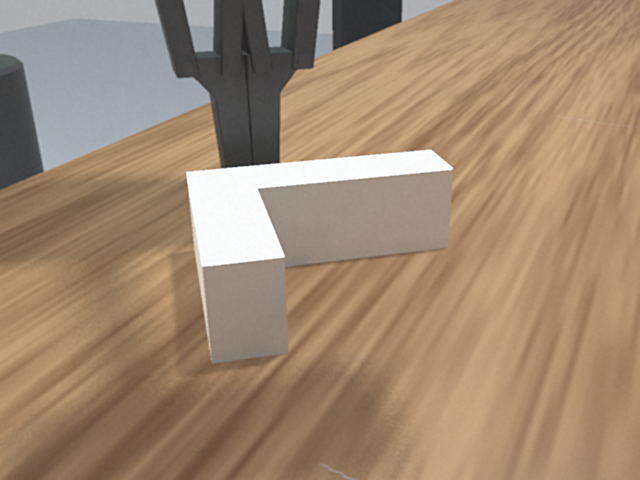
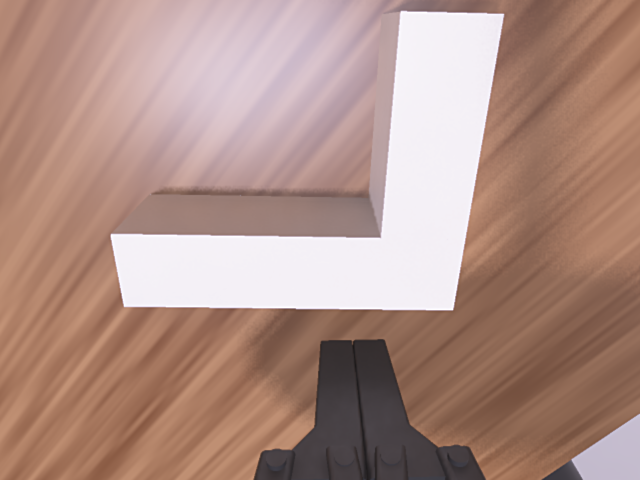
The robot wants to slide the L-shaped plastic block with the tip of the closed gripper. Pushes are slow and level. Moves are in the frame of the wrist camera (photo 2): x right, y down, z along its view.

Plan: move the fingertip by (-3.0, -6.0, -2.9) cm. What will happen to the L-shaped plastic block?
It slides, and turns clockwise by about 25° (seen from above).

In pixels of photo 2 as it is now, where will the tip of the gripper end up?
(241, 155)

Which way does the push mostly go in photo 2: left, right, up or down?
up

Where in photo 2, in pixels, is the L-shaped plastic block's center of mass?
(336, 206)
